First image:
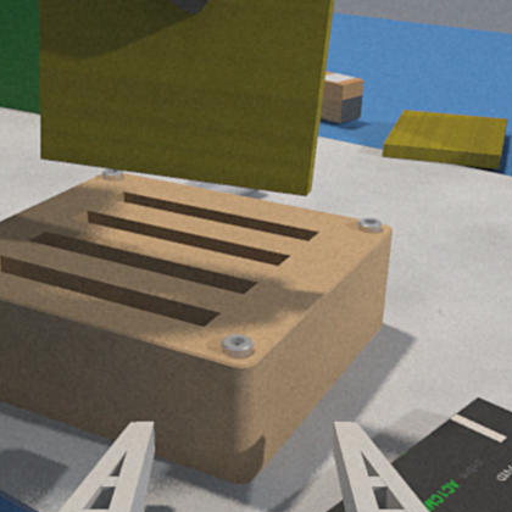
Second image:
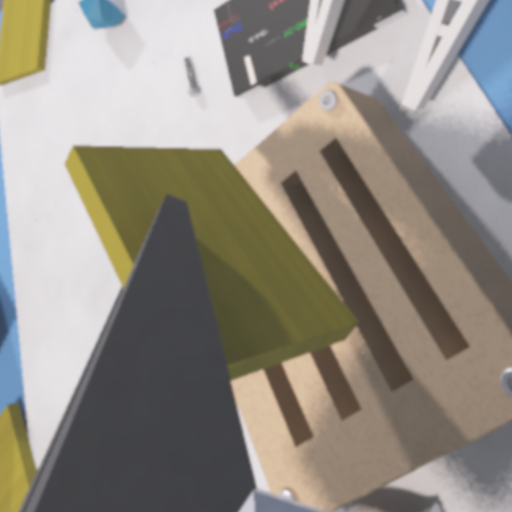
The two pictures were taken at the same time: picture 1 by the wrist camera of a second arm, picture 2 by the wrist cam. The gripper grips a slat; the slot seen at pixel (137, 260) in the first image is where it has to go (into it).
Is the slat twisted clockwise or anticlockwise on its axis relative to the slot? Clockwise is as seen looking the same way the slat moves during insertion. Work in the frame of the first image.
anticlockwise
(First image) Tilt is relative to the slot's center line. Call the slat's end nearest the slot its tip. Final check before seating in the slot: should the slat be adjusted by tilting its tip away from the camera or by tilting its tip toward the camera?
It should be adjusted by tilting its tip 7° away from the camera.
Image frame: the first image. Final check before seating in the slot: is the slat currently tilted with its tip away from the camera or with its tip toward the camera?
It is tilted with its tip 7° toward the camera.
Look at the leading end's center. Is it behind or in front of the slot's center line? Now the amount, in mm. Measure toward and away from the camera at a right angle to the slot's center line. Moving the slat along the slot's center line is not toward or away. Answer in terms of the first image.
in front, 7.0 mm
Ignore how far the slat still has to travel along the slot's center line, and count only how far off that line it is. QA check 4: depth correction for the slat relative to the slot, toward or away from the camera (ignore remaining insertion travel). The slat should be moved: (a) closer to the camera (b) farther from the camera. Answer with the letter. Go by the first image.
b
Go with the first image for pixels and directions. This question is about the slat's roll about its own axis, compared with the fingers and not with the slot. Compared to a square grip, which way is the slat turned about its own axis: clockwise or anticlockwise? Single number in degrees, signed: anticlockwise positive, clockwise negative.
-2
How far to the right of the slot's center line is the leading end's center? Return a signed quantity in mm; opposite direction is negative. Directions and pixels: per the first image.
9.2
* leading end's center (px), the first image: [173, 175]
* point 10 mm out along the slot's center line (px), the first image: [135, 221]
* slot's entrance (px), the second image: [338, 268]
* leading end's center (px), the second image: [275, 231]
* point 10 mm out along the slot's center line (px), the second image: [321, 270]
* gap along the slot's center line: 23.2 mm
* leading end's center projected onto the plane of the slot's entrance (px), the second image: [319, 231]
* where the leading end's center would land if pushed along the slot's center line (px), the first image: [177, 271]
